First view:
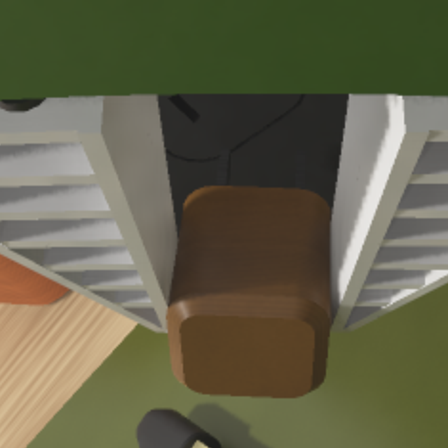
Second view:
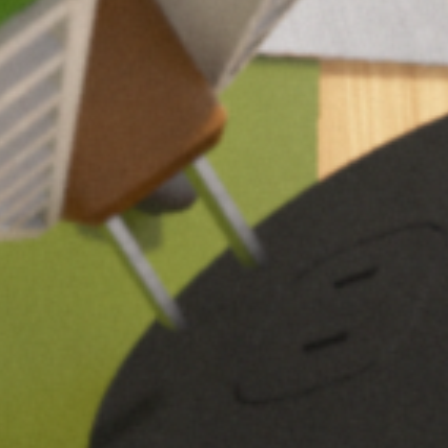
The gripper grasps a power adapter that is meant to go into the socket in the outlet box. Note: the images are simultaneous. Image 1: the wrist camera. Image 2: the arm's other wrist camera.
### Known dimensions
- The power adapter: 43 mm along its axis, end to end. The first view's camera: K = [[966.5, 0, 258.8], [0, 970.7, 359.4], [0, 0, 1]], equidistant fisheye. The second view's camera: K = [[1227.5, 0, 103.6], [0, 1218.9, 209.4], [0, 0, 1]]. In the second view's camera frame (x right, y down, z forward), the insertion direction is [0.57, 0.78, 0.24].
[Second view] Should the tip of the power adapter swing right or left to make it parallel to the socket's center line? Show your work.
Tip at (217,296)
30 mm back along its center line: (85,90)
If it were straight, that would be at (75,99)
The difference has a component of 12.3 px right
At about 8.57 px/mm, that's 12.3 / 8.57 = 1.4 mm
Its back end leans asin(1.4 / 30) = 3° that way, so its tip points left
Answer: right
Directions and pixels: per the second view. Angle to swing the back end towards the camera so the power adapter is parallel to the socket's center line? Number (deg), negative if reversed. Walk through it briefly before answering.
If it were straight, the power adapter would be seen about 70° from end-on
It's seen about 73° from end-on
Its back end leans 73 - 70 = 3° away from the camera, so its tip points towards the camera
Answer: 3
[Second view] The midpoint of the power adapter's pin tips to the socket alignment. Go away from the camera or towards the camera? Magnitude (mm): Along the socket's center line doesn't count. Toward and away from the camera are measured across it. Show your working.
The second view: tip at (217,296), socket at (338,310)
The first view: tip at (263,161), socket at (213,87)
Let g be the gap along the axis, d the offset away from the second view's camera, and s the offset to the right in the second view
s ≈ -10.8 mm
In the second view it looks 9.4 mm out along the axis: 0.91 g + 0.41 d + 0.02 s = 9.4
In the first view it looks 11.9 mm out along the axis: 0.54 g + 0.83 d - 0.15 s = 11.9
Solving: g = 7.1 mm, d = 7.8 mm
Answer: towards, 7.8 mm
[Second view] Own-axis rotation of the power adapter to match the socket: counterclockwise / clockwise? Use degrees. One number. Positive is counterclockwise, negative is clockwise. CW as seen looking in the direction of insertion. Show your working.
Across its tip, its midline runs from (171,330) to (263,263)
Matched to the socket, that would run from (194,327) to (239,267)
So it's rolled about 40° clockwise
Answer: 40
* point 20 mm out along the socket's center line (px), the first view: (209,158)
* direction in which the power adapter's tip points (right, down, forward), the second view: [0.54, 0.82, 0.19]
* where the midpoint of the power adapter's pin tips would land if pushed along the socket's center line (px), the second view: (248,339)
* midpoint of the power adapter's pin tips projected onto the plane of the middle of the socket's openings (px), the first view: (263,137)
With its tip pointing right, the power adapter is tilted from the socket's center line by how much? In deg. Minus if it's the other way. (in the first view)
3
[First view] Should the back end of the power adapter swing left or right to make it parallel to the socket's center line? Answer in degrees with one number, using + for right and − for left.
3
